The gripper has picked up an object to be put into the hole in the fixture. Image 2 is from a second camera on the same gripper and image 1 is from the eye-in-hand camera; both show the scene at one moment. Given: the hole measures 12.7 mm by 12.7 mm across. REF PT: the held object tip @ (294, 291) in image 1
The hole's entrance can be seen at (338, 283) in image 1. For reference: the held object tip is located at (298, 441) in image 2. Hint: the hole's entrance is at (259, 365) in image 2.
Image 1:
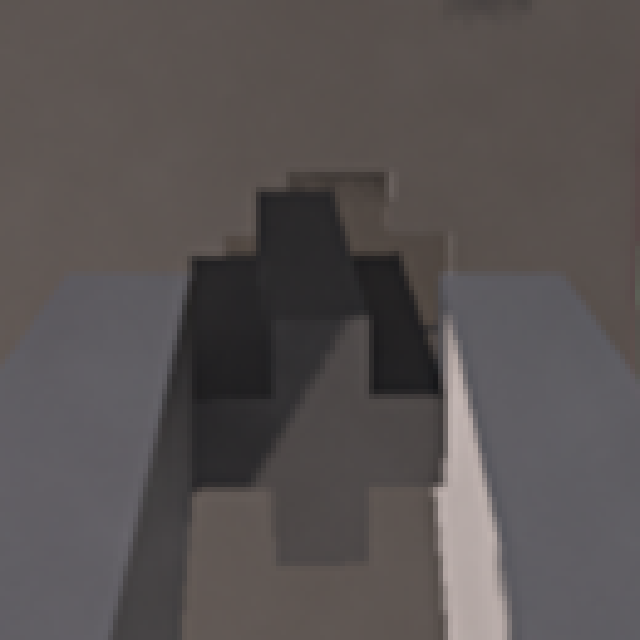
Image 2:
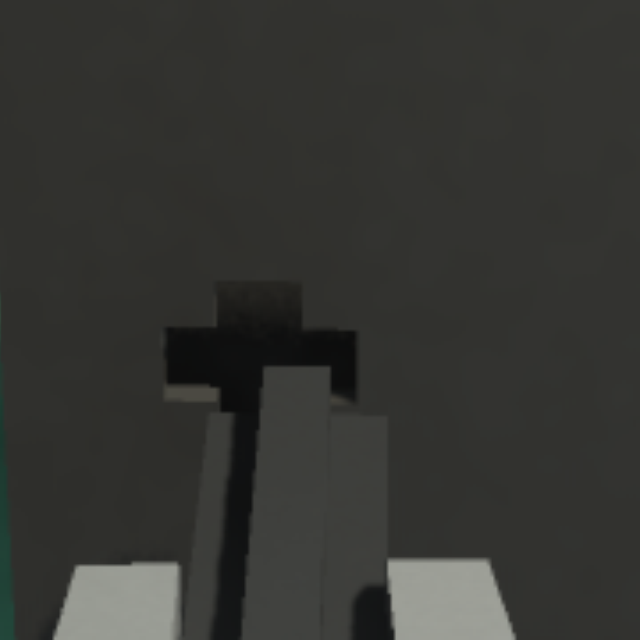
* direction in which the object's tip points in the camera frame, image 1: [-0.05, -0.22, 0.98]
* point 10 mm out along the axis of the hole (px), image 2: (251, 462)
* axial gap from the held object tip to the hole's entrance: 6.2 mm
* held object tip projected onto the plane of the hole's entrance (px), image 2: (301, 382)
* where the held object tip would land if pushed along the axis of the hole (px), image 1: (289, 263)
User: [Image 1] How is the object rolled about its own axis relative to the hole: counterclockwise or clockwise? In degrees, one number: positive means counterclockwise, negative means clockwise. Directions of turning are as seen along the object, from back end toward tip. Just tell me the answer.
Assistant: 0.4
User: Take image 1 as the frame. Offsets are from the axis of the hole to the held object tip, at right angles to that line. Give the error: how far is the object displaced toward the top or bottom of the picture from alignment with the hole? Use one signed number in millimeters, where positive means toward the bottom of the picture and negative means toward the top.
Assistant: -1.2 mm
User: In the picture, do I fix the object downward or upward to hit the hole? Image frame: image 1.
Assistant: Fix it downward in the picture.
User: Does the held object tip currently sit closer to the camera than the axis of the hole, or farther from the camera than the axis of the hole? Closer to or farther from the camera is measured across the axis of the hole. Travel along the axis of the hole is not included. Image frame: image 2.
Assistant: farther
